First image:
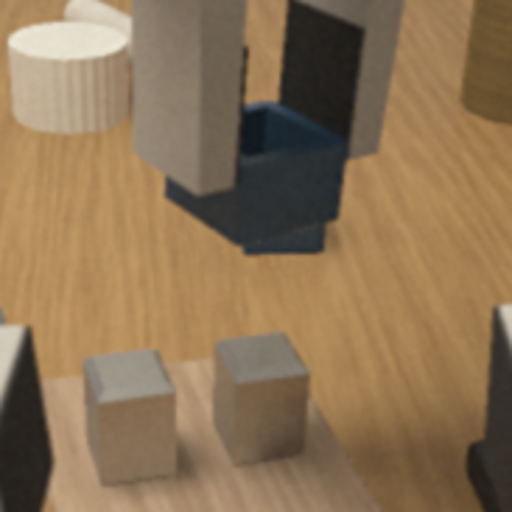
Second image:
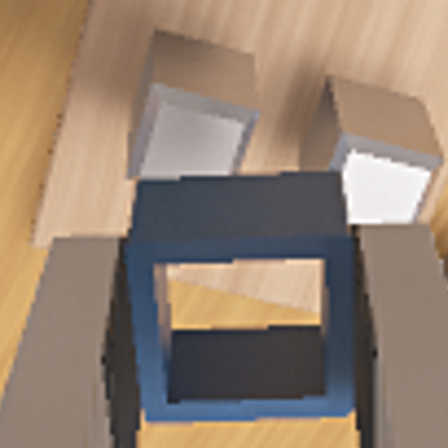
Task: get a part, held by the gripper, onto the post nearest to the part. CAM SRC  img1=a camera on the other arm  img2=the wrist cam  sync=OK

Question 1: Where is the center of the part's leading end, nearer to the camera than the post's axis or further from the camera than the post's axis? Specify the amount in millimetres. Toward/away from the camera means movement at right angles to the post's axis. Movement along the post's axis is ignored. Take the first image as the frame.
nearer, 6 mm

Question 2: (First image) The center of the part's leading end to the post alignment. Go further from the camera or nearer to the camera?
further

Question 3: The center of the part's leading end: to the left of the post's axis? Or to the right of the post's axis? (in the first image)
left

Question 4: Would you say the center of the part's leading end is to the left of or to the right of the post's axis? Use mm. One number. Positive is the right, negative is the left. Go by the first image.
-4

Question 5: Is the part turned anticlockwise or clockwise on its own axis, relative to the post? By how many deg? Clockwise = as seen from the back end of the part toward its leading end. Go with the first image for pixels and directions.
anticlockwise, 20°

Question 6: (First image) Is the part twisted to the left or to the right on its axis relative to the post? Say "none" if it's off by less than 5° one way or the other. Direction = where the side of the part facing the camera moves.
right
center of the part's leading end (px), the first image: [250, 208]
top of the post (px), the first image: [262, 350]
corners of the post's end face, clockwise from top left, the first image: [225, 339], [280, 331], [299, 362], [242, 370]
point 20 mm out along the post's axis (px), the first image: [266, 269]
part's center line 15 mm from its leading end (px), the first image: [257, 136]
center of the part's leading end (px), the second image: [243, 263]
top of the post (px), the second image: [191, 151]
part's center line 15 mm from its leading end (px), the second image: [243, 328]
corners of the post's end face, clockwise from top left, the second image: [161, 102], [245, 124], [220, 197], [139, 177]
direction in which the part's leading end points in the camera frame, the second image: [0.02, -0.54, 0.84]
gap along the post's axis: 37 mm
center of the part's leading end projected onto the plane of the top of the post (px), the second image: [233, 136]
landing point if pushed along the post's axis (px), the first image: [243, 363]
